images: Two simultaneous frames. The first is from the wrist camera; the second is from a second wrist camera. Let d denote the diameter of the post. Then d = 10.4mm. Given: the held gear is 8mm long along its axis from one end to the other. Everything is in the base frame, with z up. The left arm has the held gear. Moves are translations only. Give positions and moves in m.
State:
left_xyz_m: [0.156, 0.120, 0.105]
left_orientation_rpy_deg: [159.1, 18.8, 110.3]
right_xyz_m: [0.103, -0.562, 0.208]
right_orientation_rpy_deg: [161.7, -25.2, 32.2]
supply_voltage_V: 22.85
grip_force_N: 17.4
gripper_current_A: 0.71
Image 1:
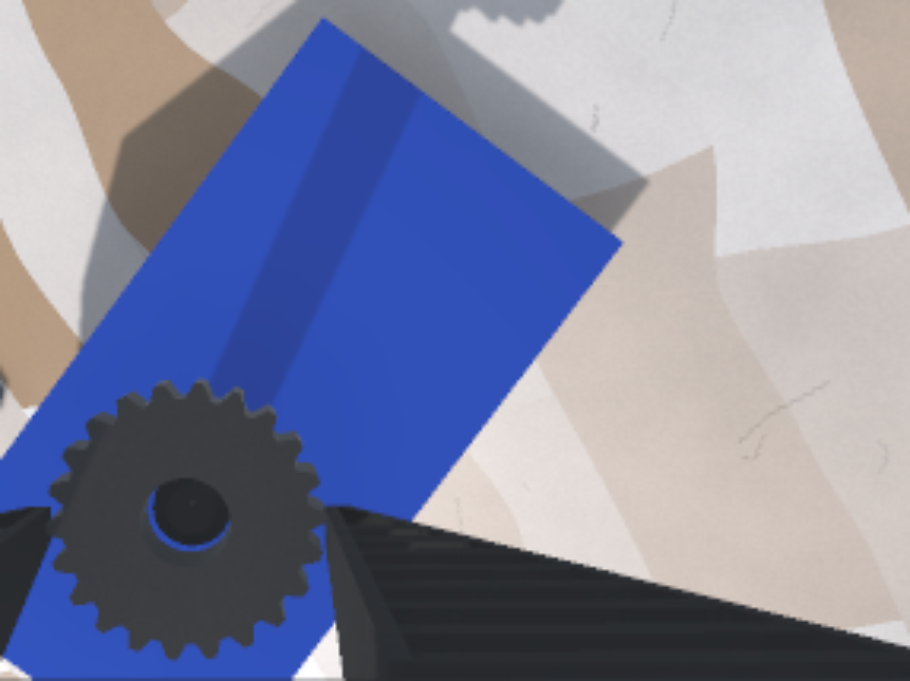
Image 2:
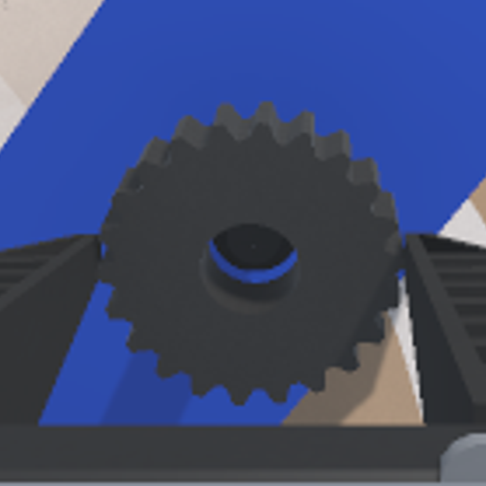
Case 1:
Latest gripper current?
0.71 A
